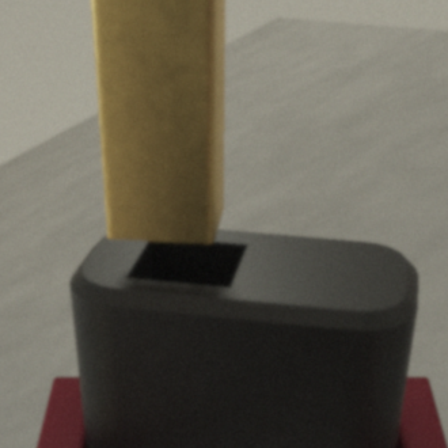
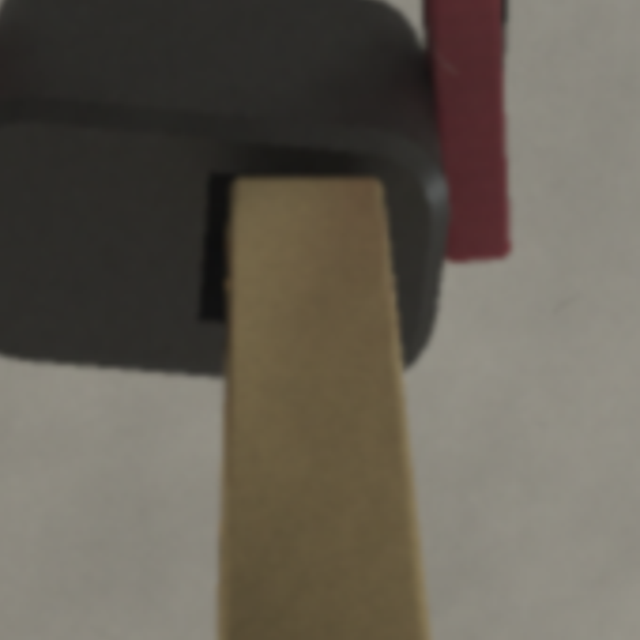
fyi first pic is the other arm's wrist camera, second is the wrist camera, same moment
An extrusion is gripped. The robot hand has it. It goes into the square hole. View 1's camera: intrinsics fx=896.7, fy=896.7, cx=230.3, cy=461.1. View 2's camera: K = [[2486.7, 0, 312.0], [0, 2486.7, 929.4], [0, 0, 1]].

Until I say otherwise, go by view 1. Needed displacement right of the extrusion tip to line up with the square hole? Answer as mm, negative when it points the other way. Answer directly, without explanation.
2.0

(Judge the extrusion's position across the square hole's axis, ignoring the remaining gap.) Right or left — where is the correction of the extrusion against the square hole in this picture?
Right

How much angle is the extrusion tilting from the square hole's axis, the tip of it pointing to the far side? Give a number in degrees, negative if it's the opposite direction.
-2

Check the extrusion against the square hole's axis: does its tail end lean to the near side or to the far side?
Far side

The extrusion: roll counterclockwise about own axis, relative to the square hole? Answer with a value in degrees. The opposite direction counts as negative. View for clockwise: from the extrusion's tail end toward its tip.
5

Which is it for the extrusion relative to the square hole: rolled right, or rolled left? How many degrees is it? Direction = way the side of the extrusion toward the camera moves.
Right, 5 degrees

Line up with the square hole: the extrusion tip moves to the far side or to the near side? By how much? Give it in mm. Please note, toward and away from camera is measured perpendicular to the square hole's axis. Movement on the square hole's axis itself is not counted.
Far side, 1.4 mm
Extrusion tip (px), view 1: (167, 222)
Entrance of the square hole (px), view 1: (188, 260)
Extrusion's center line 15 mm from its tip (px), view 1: (162, 53)
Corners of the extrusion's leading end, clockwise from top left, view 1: (125, 202), (224, 206), (214, 243), (105, 238)
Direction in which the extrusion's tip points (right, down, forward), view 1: [-0.01, 0.82, 0.57]
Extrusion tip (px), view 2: (306, 253)
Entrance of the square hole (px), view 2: (279, 254)
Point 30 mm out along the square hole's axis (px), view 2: (279, 432)
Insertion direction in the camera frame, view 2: [-0.01, -0.57, 0.82]
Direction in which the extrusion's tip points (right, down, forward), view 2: [-0.02, -0.60, 0.80]
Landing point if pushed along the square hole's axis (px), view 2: (305, 229)
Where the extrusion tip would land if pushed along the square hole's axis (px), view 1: (169, 267)

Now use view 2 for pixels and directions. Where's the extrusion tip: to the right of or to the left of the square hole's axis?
Right

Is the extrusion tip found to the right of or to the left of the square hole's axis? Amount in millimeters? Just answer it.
Right, 1.8 mm
